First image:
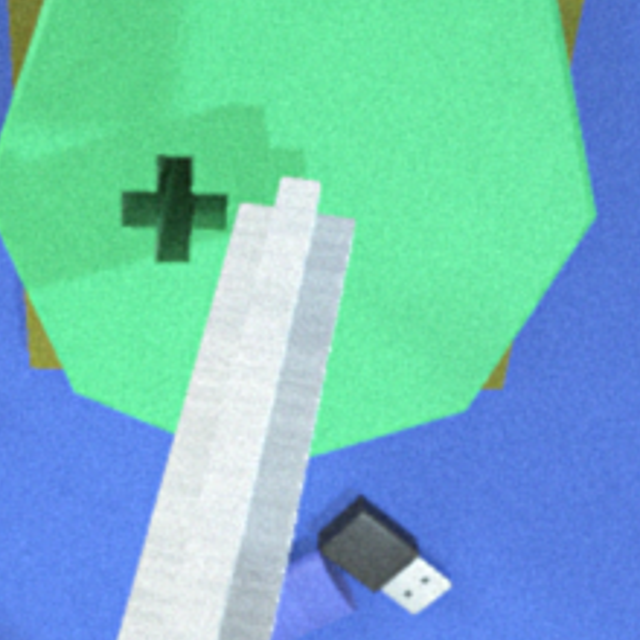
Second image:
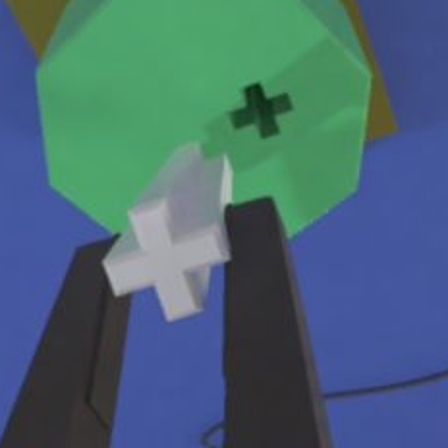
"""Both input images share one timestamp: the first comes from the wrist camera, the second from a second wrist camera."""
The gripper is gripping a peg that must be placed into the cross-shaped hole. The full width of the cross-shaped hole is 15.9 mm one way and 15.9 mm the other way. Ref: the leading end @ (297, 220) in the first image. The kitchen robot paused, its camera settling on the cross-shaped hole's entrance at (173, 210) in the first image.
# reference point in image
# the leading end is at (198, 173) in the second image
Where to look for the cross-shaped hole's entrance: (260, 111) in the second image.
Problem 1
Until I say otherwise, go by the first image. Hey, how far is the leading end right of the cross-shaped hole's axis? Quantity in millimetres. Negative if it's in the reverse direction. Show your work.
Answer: Leading end at (297, 220), cross-shaped hole at (173, 210)
Gap along the axis ≈ 13.2 mm
Pushed straight in, it lands at (295, 193)
Its miss has a component of 119.7 px right
Scale that way ≈ 6.82 px/mm
Offset = 119.7 / 6.82 = 17.6 mm
Answer: 17.6

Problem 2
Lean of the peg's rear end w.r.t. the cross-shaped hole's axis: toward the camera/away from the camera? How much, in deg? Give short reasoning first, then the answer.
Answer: Leading end at (297, 220)
50 mm back along its center line: (222, 529)
If it were straight, that would be at (308, 376)
The difference has a component of 184.5 px away from the camera
At about 8.4 px/mm, that's 184.5 / 8.4 = 22.0 mm
Its rear end leans asin(22.0 / 50) = 26° that way, so its leading end points toward the camera
Answer: 26° away

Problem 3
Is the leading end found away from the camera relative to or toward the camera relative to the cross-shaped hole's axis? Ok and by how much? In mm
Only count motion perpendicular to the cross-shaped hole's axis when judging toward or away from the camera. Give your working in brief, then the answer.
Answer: The first image: leading end at (297, 220), cross-shaped hole at (173, 210)
The second image: leading end at (198, 173), cross-shaped hole at (260, 111)
Let g be the gap along the axis, d the offset away from the first image's camera, and s the offset to the right in the first image
s ≈ 17.6 mm
In the first image it looks -2.9 mm out along the axis: 0.29 g + 0.94 d - 0.17 s = -2.9
In the second image it looks 13.3 mm out along the axis: 0.5 g - 0.85 d + 0.19 s = 13.3
Solving: g = 13.2 mm, d = -4.0 mm
Answer: 4.0 mm toward

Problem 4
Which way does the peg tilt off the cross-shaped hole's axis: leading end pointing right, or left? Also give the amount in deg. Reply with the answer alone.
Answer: 7° right
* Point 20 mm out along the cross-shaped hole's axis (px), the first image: (162, 255)
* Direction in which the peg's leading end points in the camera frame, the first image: [0.24, -0.84, 0.48]
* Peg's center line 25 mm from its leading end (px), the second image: (193, 188)
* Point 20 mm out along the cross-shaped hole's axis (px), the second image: (264, 155)
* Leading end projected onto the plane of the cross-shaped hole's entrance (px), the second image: (199, 143)

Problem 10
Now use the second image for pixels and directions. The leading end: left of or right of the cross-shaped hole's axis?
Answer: Left

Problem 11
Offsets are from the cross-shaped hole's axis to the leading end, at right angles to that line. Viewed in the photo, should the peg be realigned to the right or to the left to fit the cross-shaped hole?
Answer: Right
